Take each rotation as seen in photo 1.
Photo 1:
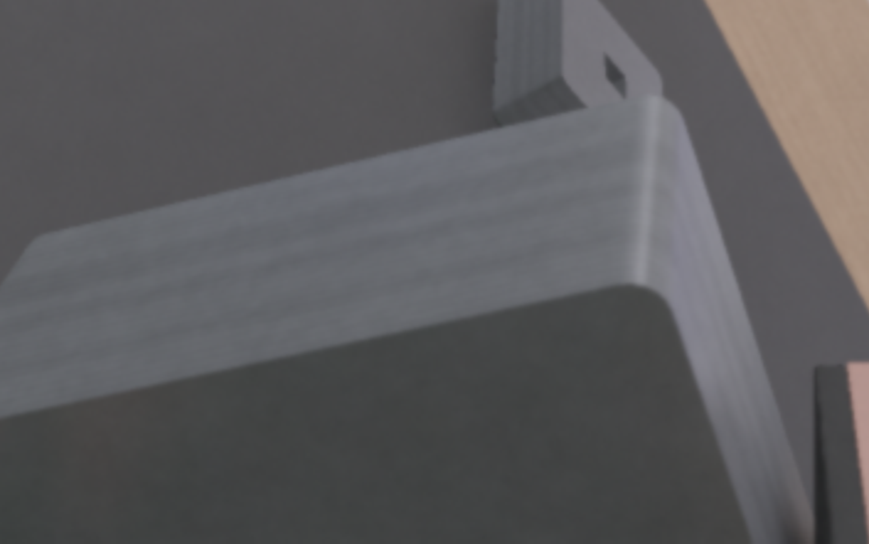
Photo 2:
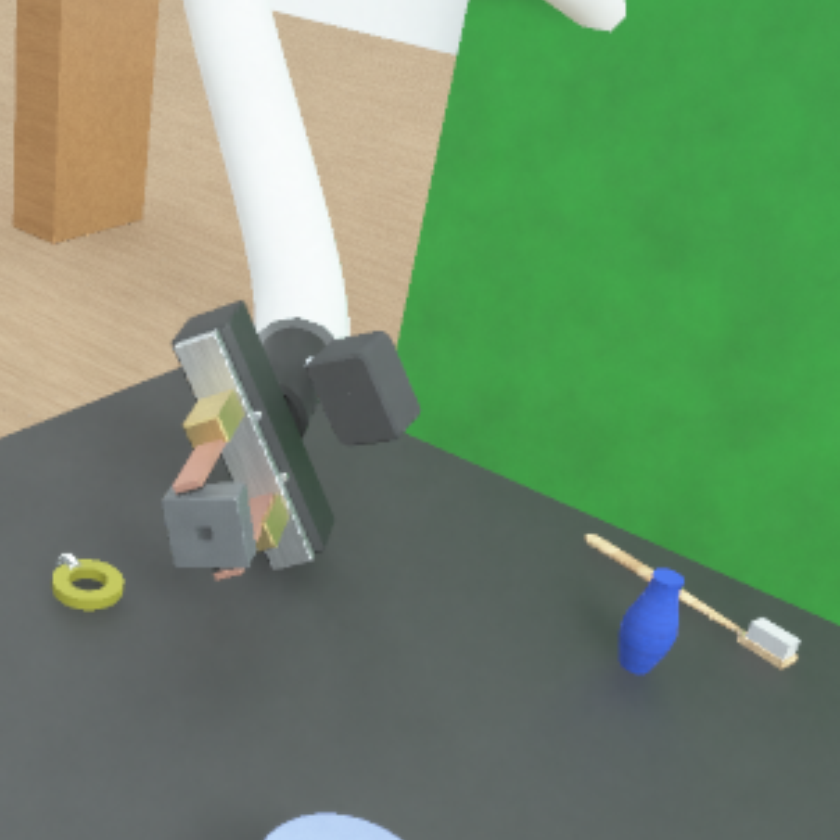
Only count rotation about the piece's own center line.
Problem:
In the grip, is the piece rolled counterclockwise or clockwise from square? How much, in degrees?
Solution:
14.0° counterclockwise

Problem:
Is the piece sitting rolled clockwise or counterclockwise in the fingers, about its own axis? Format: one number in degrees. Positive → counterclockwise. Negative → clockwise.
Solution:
14.0
